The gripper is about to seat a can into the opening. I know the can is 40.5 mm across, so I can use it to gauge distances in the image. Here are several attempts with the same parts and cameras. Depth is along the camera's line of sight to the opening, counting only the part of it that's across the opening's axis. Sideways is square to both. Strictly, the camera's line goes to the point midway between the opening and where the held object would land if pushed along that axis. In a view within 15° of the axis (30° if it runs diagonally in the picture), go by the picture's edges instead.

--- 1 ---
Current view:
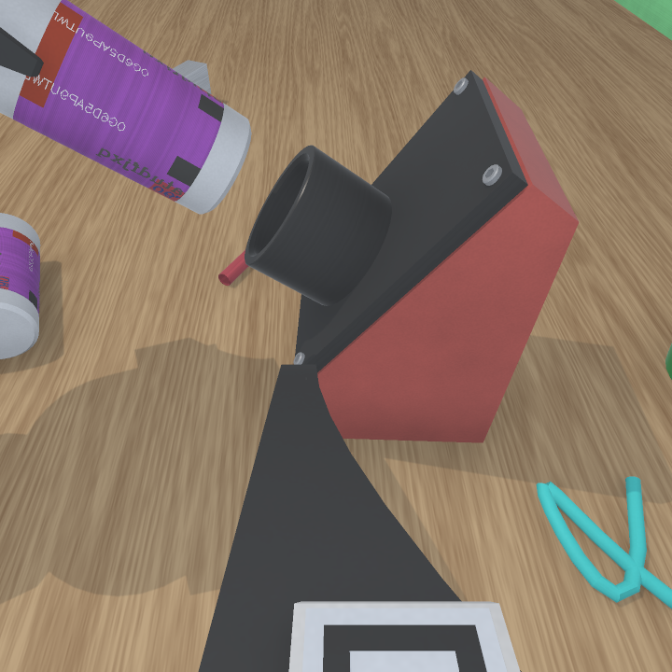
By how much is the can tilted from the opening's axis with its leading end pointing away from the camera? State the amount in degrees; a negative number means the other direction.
9

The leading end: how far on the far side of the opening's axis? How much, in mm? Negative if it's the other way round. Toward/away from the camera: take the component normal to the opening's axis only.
5.3

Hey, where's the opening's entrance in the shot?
(277,205)

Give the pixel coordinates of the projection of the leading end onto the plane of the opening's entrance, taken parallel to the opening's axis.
(277,199)

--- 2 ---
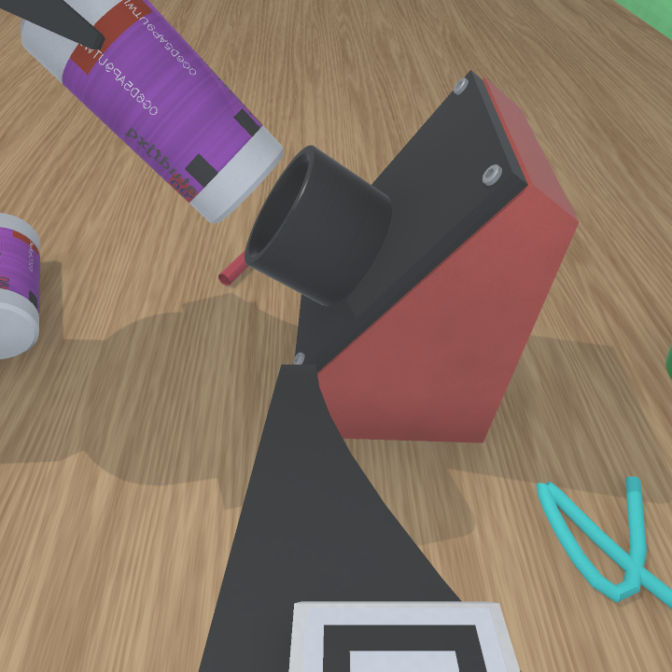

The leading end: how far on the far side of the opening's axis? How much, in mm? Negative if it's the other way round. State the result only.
0.6

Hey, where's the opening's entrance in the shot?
(277,205)

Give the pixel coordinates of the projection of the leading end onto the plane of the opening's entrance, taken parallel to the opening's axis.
(276,205)

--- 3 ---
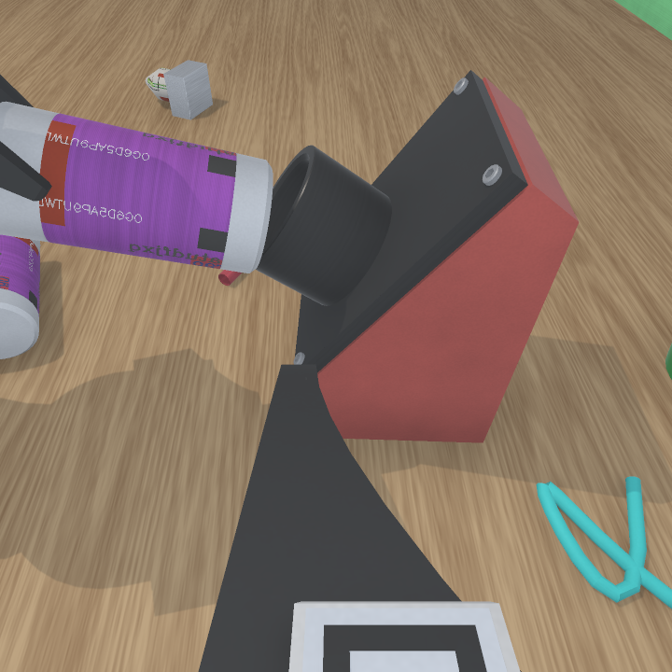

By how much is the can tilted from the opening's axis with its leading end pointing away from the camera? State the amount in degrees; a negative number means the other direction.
-3

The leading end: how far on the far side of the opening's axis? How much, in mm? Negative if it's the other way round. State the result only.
-18.3

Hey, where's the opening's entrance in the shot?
(277,205)

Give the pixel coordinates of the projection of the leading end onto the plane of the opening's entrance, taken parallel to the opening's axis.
(277,227)

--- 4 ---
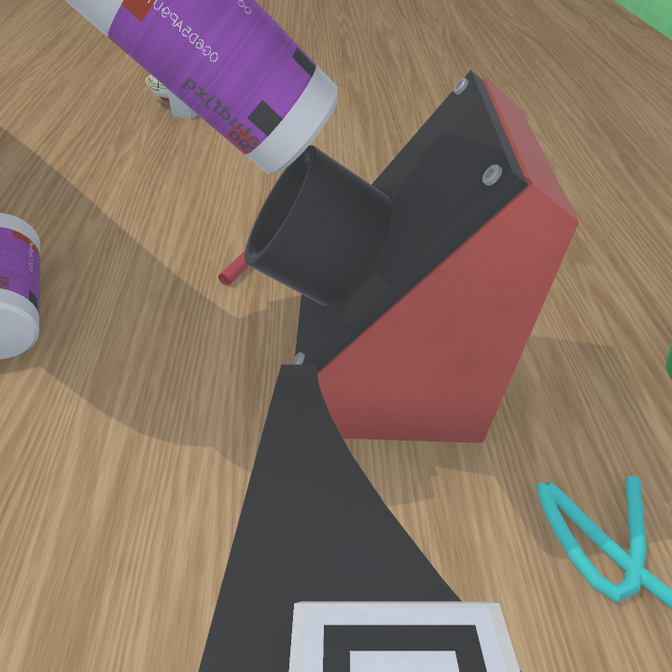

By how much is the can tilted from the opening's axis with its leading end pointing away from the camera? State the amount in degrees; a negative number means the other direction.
2

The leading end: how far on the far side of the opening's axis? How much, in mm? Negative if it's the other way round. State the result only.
-2.9

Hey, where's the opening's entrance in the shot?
(277,205)

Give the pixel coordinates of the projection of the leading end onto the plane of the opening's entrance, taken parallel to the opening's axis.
(315,141)

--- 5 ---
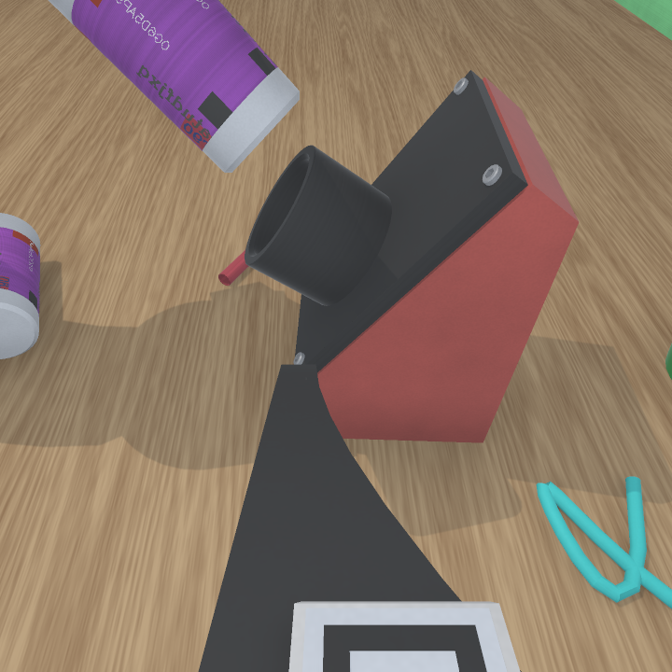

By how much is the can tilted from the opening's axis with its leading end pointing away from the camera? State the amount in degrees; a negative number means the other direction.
-7

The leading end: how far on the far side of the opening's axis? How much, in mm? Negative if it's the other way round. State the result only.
-0.9

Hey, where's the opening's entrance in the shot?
(277,205)

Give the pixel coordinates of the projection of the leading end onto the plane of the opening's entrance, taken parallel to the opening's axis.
(302,161)

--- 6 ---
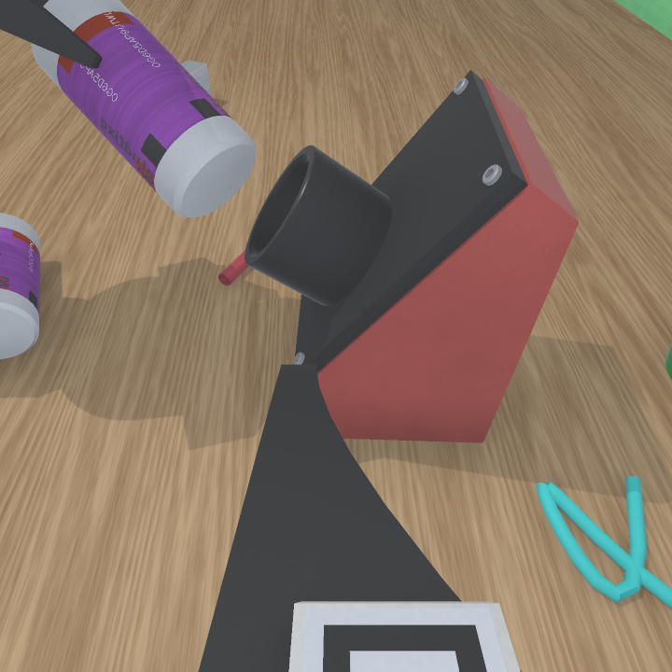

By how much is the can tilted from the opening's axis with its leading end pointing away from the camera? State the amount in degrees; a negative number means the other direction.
-31

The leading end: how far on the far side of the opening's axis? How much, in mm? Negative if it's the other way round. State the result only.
1.8

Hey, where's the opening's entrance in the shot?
(277,205)

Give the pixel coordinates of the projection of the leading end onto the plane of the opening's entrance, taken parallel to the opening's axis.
(271,213)
